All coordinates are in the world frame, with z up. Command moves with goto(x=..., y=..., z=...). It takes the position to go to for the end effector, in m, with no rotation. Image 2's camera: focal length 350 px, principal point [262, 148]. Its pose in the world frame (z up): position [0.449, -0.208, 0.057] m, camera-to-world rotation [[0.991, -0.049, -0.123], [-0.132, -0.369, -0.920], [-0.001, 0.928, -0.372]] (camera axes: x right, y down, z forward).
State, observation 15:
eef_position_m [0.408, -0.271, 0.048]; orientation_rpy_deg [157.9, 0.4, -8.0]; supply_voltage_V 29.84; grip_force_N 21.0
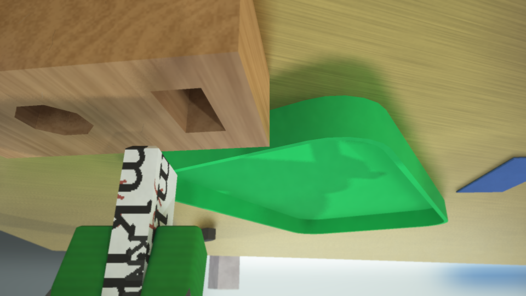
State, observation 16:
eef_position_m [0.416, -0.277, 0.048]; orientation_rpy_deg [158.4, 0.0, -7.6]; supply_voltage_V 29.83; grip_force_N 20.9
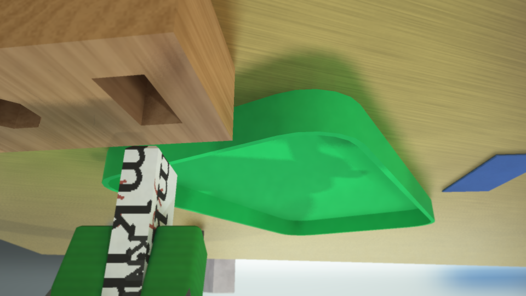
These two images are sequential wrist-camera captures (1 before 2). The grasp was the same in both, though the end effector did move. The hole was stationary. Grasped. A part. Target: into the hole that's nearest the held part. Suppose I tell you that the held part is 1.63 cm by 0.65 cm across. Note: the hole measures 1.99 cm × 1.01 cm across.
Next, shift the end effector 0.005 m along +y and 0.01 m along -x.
goto(x=0.406, y=-0.272, z=0.048)
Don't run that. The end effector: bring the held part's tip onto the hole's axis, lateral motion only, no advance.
goto(x=0.416, y=-0.268, z=0.048)
